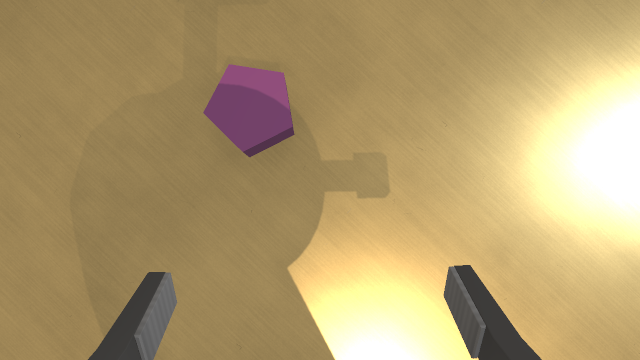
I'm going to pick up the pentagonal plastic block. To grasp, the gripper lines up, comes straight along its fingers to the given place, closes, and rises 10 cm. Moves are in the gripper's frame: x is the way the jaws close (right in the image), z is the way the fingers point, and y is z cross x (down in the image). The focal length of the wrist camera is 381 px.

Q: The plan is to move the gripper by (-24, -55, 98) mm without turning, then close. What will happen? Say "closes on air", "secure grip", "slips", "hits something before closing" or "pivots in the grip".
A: slips

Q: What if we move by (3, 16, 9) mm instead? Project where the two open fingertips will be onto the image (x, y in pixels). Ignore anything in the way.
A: (197, 303) and (438, 297)
